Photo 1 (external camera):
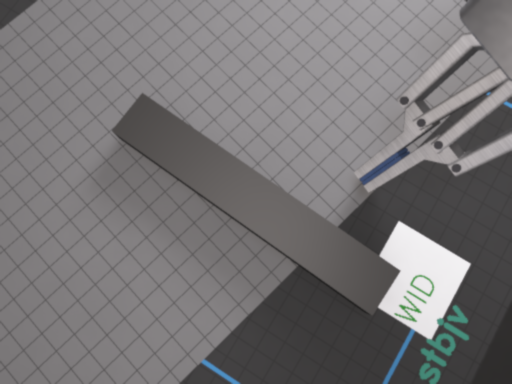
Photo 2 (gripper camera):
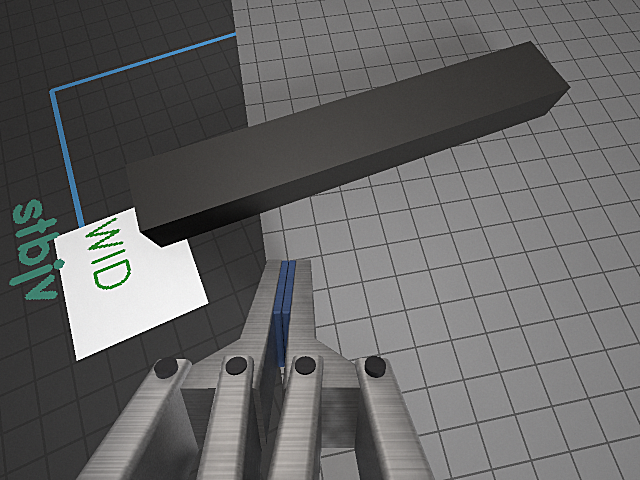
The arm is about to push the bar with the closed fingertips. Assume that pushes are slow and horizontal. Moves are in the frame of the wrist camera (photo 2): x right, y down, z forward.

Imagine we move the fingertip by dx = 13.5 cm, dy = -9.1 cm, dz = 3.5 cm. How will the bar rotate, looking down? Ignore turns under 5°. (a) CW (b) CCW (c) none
c

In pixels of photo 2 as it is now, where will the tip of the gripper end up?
(580, 83)

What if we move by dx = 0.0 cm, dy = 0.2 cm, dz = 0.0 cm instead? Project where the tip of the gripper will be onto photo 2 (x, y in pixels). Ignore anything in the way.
(290, 291)

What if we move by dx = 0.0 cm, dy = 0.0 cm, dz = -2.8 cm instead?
(281, 299)

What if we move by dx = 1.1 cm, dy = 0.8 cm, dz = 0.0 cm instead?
(321, 306)
